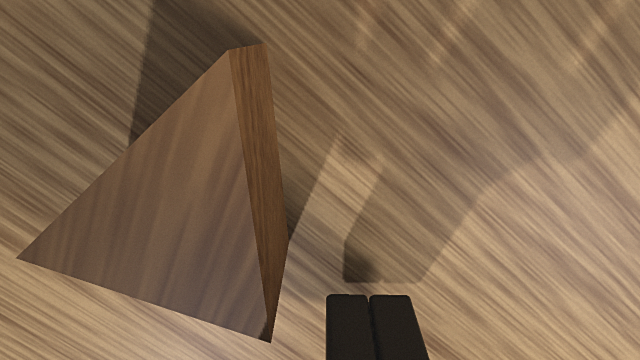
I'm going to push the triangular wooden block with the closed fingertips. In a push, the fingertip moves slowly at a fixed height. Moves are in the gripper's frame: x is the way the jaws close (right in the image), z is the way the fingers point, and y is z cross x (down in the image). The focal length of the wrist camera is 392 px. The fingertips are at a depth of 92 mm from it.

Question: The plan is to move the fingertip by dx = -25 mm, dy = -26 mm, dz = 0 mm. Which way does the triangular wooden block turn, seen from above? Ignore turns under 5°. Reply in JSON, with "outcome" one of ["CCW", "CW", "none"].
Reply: {"outcome": "CW"}
